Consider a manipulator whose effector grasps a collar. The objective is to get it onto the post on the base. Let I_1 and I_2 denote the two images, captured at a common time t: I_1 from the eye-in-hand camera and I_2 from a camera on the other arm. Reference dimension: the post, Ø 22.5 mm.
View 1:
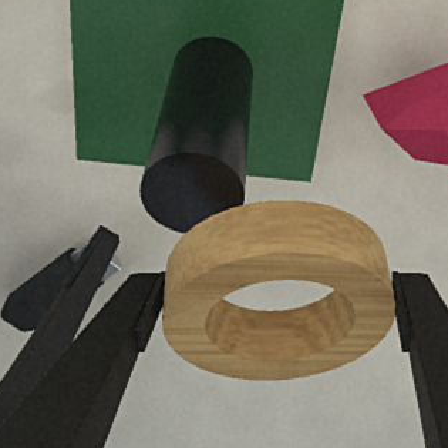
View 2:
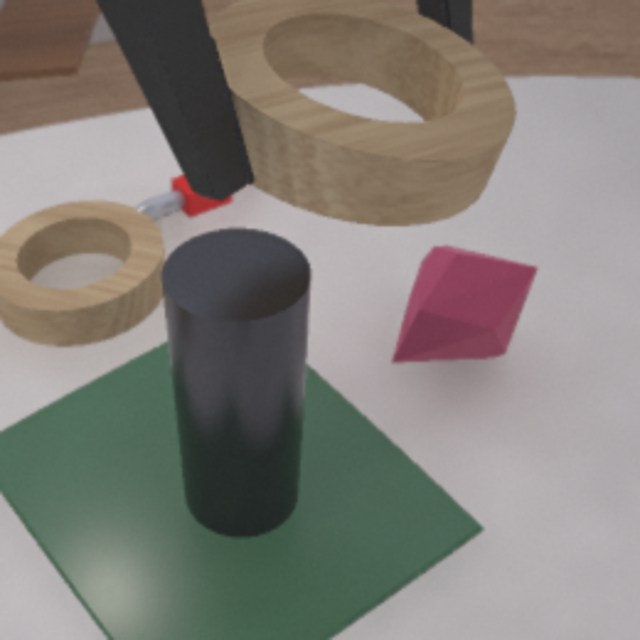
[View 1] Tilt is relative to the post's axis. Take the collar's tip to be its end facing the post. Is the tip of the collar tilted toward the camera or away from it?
toward

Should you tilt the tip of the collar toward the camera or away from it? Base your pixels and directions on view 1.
away

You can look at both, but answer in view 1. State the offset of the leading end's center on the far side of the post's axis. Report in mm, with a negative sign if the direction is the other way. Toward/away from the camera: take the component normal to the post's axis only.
2.1

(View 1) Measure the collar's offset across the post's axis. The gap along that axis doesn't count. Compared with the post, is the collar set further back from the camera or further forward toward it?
Further back

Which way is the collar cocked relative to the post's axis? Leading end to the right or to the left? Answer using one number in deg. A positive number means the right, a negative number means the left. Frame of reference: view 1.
-4

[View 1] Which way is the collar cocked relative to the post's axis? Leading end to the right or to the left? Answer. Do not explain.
left
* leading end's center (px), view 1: (277, 271)
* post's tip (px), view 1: (192, 195)
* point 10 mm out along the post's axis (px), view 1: (187, 225)
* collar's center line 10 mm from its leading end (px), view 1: (280, 315)
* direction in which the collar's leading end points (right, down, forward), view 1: [-0.10, -0.70, 0.71]
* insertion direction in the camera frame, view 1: [-0.05, -0.56, 0.83]
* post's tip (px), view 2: (236, 271)
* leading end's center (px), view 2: (345, 128)
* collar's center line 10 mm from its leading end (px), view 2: (361, 73)
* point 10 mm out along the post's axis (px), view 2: (234, 218)
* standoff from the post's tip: 19.5 mm
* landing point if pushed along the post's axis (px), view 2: (338, 233)
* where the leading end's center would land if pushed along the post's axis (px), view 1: (277, 208)

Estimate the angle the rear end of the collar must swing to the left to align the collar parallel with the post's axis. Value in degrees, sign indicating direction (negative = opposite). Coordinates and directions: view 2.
10

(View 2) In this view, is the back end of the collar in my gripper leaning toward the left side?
No
